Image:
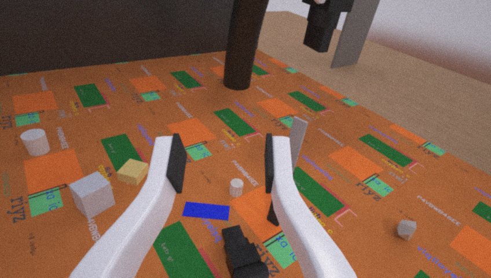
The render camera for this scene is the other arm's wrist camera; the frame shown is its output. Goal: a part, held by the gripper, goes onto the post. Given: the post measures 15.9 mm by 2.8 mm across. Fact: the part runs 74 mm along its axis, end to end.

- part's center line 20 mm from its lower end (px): [321, 23]
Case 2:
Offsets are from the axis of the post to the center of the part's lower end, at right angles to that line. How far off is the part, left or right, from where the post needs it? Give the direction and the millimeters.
4.9 mm left
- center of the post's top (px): [301, 119]
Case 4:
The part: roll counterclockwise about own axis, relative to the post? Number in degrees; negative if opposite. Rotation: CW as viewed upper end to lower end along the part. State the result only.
-24
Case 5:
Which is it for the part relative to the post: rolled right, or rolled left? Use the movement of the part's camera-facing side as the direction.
left
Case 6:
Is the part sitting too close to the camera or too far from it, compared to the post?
Too far
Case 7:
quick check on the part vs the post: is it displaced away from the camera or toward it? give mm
away from the camera, 4.3 mm
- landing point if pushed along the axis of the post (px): [296, 116]
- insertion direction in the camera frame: [-0.13, 0.80, 0.59]
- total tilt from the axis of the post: 0 degrees
